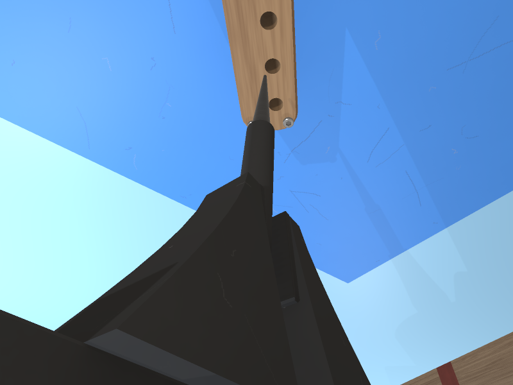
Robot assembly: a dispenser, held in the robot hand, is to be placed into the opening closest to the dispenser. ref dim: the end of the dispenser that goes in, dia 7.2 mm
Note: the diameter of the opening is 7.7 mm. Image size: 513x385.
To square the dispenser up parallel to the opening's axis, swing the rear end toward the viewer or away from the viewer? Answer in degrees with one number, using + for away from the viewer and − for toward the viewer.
-1
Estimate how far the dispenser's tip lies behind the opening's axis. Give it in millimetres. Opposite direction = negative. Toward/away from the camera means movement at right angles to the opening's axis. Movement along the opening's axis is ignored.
-2
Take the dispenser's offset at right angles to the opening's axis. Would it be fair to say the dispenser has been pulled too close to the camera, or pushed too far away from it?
pulled
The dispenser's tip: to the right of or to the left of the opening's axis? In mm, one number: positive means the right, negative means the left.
-4
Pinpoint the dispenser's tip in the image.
[265, 76]
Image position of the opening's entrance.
[272, 66]
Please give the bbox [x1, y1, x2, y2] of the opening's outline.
[264, 58, 280, 73]
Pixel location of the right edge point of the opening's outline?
[280, 65]
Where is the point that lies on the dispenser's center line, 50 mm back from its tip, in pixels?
[259, 143]
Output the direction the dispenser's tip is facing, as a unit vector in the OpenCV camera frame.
[0.06, -0.70, 0.72]
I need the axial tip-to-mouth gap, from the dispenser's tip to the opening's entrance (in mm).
15 mm
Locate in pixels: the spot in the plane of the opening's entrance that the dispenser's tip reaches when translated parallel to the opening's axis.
[264, 62]
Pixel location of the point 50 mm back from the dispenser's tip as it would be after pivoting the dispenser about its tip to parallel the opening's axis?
[265, 141]
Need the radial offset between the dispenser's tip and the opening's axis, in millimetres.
4 mm
